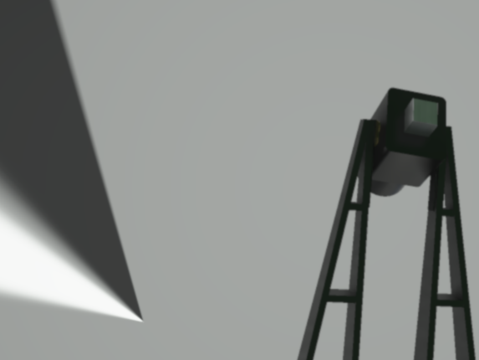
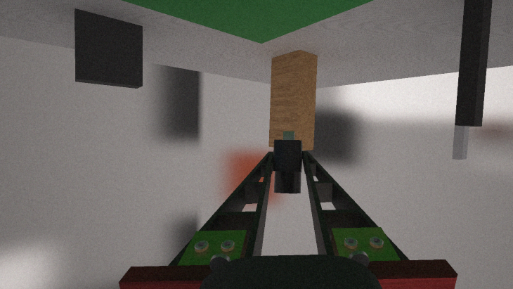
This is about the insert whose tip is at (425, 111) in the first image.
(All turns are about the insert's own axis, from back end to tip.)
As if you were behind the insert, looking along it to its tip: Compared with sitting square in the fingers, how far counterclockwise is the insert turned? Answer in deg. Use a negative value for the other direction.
+5
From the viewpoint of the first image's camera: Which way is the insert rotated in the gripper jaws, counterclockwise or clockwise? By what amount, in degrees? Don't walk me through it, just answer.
Clockwise, 5°
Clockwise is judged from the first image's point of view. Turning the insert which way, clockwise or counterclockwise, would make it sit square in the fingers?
Counterclockwise
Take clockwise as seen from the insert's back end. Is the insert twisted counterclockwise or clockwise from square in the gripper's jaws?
Counterclockwise
